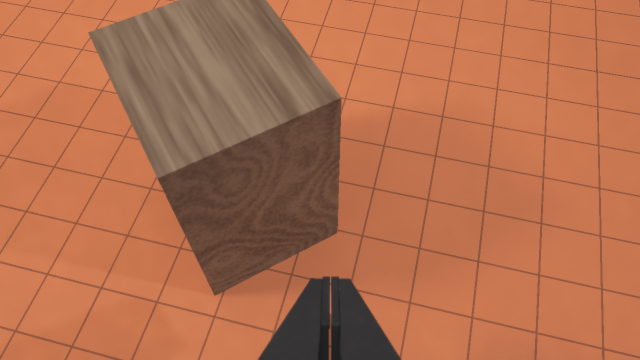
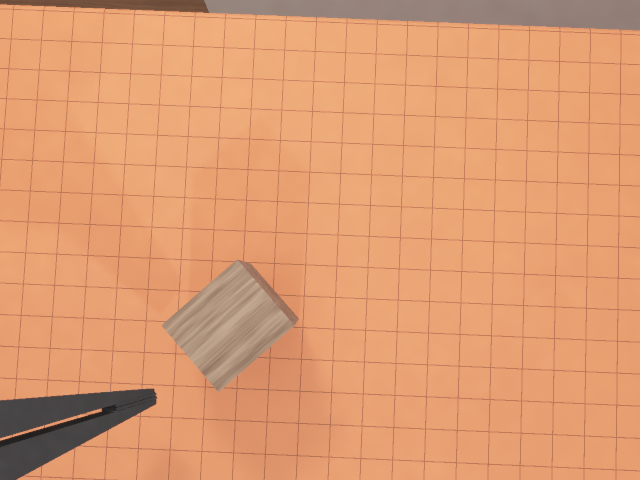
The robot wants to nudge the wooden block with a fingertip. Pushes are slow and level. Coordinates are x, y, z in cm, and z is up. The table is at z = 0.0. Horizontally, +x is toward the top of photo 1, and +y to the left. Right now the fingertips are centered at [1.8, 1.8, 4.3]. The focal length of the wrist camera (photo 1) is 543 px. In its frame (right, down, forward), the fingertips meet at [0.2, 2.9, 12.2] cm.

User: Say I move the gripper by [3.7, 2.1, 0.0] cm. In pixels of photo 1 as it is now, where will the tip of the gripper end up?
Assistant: [249, 173]

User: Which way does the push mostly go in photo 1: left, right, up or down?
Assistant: up

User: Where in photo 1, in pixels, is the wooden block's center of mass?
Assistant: [229, 146]

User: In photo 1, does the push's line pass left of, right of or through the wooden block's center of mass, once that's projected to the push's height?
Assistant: Through it

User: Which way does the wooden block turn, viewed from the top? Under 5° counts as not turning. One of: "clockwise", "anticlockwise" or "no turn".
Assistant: no turn
